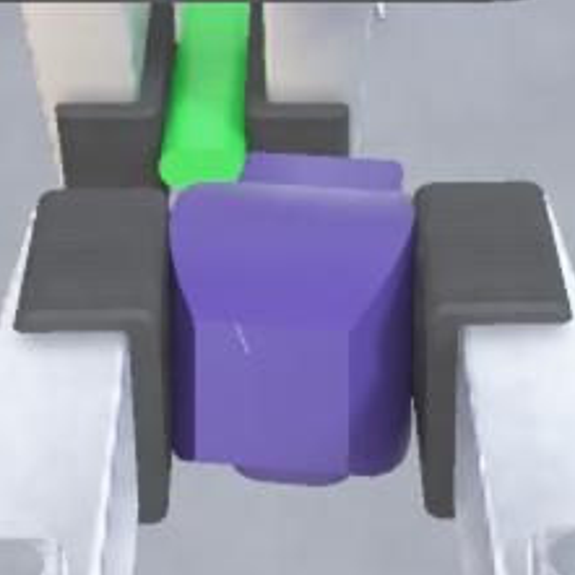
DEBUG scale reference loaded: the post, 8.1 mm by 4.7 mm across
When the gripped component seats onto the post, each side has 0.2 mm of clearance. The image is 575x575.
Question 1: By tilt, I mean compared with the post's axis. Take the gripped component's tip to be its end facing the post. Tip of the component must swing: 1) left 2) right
1

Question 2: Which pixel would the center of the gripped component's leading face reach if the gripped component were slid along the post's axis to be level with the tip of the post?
[324, 127]

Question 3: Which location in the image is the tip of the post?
[201, 169]

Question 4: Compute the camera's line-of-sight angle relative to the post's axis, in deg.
36.6

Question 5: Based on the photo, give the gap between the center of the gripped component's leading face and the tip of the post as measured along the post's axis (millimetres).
12.4

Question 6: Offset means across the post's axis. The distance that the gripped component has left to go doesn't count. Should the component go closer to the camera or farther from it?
Farther

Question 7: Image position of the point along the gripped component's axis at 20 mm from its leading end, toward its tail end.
[292, 323]

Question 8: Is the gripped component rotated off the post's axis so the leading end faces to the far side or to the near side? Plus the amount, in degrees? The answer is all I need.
12.2° to the far side

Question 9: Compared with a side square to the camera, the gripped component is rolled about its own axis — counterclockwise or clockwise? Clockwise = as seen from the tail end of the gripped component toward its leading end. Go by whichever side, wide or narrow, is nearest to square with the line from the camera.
counterclockwise

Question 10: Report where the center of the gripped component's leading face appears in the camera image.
[323, 210]

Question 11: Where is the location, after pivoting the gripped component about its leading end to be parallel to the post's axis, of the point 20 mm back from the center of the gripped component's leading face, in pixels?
[322, 373]
